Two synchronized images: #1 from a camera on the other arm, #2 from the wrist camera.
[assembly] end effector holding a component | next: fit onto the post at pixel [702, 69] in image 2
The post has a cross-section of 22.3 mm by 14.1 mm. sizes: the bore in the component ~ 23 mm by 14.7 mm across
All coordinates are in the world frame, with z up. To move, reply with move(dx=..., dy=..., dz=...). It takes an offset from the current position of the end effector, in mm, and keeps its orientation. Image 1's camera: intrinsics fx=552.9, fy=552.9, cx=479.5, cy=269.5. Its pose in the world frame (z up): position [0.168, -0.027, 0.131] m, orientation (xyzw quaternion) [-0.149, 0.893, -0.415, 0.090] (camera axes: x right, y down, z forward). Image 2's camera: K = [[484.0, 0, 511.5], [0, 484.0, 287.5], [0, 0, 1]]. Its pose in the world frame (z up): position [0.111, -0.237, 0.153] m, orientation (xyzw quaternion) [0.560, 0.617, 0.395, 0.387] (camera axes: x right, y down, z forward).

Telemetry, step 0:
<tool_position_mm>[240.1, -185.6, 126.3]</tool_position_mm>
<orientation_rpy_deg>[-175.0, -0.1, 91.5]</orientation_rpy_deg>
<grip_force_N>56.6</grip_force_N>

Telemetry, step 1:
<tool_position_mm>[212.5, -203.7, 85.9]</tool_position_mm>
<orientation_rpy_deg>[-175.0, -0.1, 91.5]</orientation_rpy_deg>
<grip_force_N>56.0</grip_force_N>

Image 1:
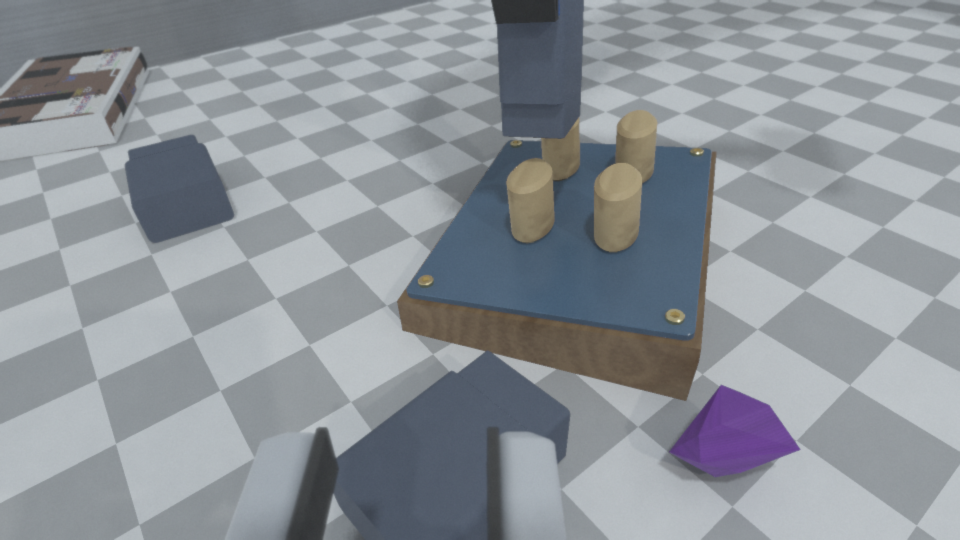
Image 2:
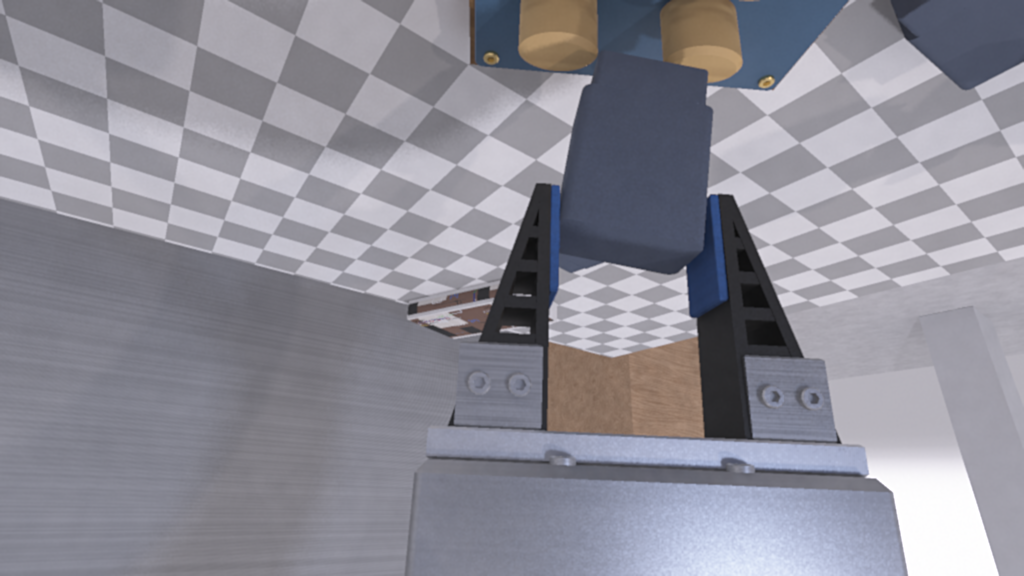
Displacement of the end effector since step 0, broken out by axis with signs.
[-27.6, -18.1, -40.4]

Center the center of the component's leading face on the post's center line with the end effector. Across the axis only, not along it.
move(dx=0.3, dy=17.7, dz=0.0)

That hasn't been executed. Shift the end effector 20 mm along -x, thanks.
move(dx=-20.0, dy=0.0, dz=0.0)
